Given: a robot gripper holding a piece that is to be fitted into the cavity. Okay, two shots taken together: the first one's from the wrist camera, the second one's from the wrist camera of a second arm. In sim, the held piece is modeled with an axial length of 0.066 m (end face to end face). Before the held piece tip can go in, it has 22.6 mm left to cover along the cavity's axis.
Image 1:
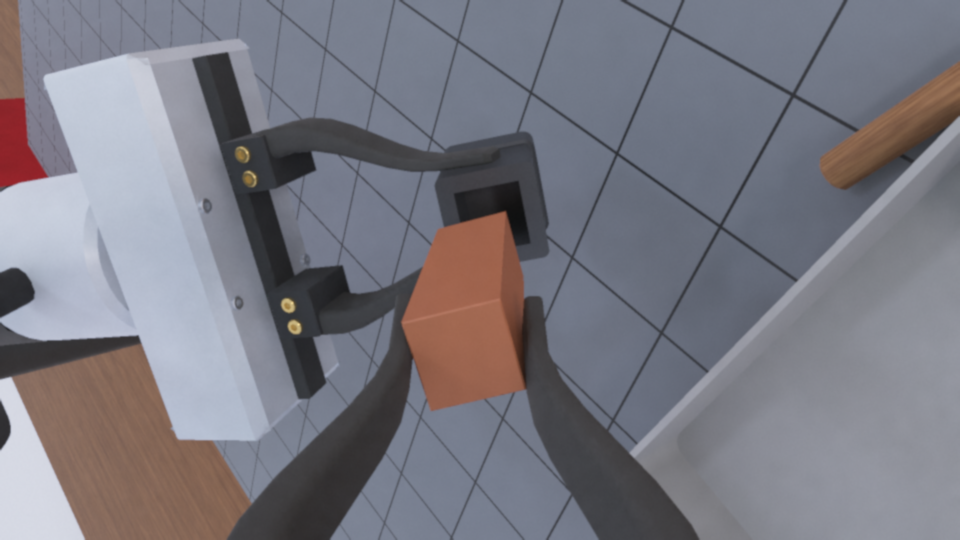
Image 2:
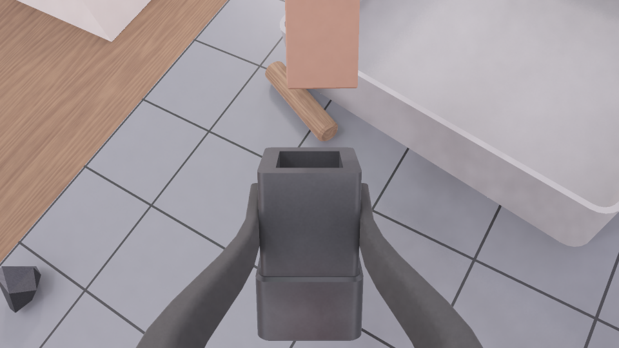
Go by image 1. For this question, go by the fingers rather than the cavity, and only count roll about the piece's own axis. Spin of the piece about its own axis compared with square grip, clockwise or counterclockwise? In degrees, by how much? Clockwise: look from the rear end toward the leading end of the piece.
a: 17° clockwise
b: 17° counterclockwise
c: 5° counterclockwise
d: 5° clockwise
b
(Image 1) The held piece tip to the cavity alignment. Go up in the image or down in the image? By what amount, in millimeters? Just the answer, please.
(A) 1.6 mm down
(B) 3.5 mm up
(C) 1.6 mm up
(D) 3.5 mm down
B
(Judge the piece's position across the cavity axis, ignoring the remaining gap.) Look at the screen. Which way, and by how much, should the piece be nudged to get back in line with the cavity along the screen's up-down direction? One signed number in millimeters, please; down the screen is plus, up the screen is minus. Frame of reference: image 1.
-3.5 mm
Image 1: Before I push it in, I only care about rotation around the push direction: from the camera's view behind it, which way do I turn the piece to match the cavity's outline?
Clockwise
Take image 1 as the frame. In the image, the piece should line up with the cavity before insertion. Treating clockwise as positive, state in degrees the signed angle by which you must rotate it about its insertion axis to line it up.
+4°
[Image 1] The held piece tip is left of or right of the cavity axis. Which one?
left
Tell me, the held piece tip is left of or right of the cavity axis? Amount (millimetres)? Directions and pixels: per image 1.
2.6 mm left
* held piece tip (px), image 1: (481, 252)
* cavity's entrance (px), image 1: (492, 218)
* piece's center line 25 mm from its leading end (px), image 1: (476, 283)
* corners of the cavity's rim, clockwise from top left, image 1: (453, 193), (518, 180), (530, 243), (467, 255)
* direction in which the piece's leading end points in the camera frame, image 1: [0.05, -0.31, 0.95]
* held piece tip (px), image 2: (319, 84)
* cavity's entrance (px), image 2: (309, 159)
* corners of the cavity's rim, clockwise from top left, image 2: (279, 151), (339, 151), (343, 167), (275, 167)
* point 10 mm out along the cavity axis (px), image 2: (309, 126)
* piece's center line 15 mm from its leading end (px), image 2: (320, 28)
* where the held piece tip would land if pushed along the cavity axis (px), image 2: (319, 161)
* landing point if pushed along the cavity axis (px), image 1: (483, 230)
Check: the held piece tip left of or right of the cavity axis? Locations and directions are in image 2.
right
